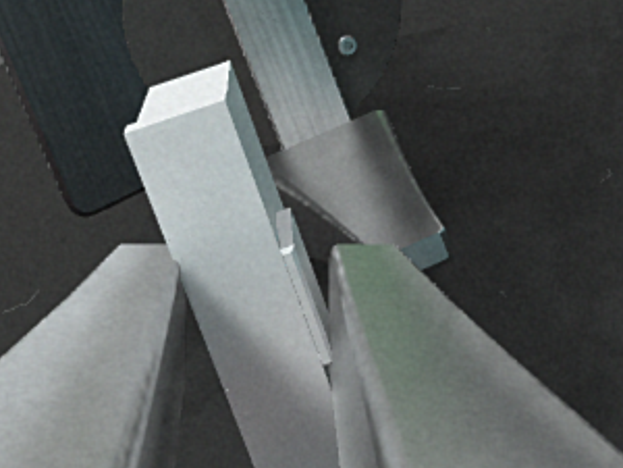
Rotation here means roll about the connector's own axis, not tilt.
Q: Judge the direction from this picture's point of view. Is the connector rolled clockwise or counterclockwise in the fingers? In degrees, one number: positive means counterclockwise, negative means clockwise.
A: 19
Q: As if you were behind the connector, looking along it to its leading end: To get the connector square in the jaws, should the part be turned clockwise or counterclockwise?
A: Clockwise
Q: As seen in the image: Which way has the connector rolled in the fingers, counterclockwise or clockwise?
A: Counterclockwise
